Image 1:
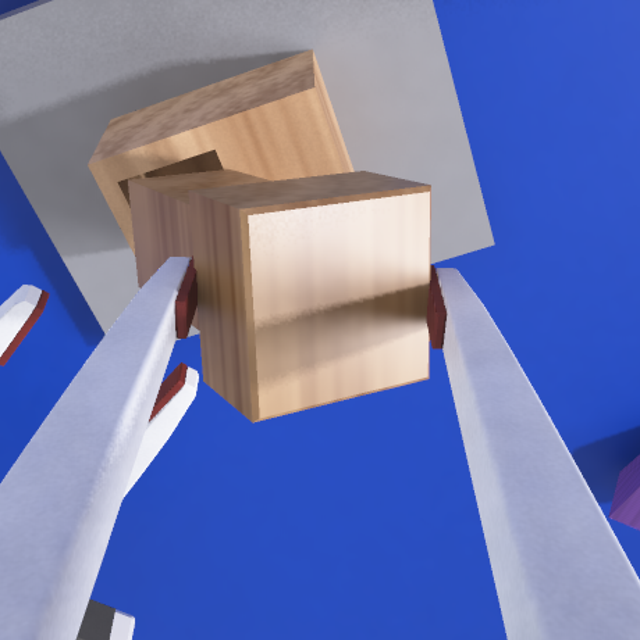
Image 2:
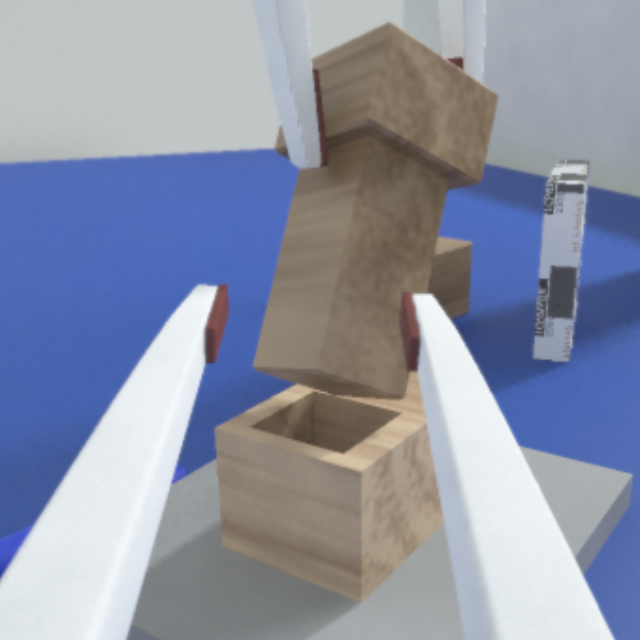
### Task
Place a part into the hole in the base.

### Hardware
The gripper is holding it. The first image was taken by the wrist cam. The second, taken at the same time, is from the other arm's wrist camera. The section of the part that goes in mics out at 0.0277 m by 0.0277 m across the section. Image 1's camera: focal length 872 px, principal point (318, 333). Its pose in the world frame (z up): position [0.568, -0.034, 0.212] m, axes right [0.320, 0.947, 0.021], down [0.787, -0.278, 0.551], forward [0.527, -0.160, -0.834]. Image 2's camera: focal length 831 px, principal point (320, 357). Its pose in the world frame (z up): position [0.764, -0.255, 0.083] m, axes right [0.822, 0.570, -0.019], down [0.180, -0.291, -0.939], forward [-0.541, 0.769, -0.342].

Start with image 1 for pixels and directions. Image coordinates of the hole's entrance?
(187, 211)
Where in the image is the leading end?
(183, 227)
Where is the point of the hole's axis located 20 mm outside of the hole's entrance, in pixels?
(178, 246)
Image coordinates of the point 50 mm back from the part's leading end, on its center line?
(265, 265)
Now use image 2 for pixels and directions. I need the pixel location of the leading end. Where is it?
(326, 385)
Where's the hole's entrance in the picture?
(327, 419)
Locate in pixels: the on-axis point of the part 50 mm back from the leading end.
(368, 197)
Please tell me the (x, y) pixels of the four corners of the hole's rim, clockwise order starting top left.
(249, 427), (313, 390), (402, 412), (343, 454)
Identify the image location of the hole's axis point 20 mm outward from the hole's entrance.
(325, 345)
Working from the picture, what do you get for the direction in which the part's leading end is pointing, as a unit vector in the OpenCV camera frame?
[-0.22, 0.97, -0.14]
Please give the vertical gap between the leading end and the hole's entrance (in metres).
0.0093 m
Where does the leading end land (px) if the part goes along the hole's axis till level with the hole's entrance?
(327, 419)
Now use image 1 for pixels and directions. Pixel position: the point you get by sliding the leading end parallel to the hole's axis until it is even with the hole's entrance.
(187, 211)
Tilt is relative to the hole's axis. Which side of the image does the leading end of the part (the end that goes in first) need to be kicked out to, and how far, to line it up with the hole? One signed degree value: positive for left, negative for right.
-22°
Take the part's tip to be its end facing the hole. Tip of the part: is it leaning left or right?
Left.
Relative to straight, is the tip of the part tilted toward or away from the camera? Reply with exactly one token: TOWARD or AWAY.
AWAY
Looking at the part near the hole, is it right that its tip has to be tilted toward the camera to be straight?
Yes
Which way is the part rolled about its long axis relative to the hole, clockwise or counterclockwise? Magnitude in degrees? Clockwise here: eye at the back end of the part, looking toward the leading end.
clockwise, 21 degrees
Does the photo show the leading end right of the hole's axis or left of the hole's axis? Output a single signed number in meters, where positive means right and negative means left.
0.0000
